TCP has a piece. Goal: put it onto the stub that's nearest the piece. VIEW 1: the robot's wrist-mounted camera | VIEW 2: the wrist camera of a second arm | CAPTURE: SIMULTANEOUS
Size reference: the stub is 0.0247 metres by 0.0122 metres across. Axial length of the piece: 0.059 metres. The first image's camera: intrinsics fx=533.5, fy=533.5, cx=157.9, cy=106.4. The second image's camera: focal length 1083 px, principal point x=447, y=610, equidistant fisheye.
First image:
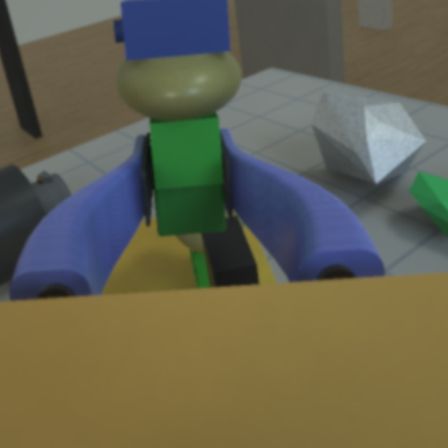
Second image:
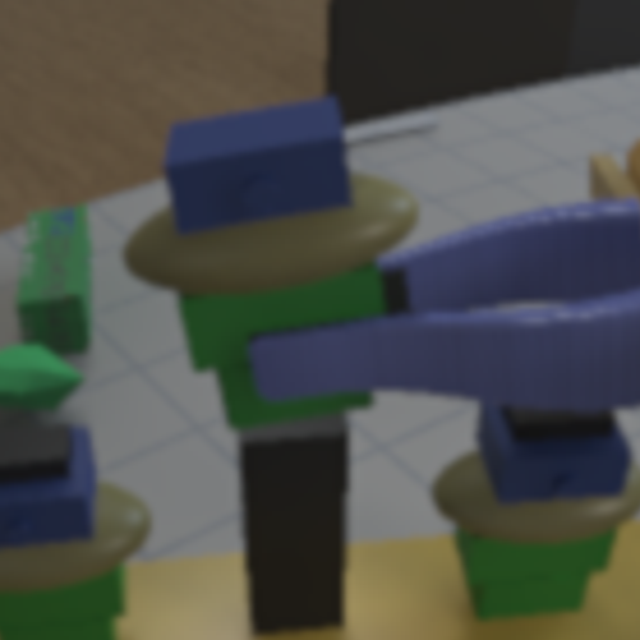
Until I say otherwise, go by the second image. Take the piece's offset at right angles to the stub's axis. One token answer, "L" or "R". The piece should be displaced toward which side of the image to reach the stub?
L

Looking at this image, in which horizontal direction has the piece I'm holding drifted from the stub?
To the right.

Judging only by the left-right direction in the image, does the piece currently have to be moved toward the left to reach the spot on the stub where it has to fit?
Yes

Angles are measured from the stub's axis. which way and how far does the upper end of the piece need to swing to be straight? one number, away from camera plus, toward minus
-4°

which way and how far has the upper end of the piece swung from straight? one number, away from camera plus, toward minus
+4°

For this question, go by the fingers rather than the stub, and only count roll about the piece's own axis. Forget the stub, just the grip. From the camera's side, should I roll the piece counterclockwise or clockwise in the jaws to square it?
clockwise

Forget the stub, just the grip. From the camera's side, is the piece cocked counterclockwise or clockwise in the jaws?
counterclockwise

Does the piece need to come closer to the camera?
No.

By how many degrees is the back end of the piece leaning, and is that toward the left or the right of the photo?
8°, toward the left.

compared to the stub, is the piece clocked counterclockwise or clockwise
clockwise
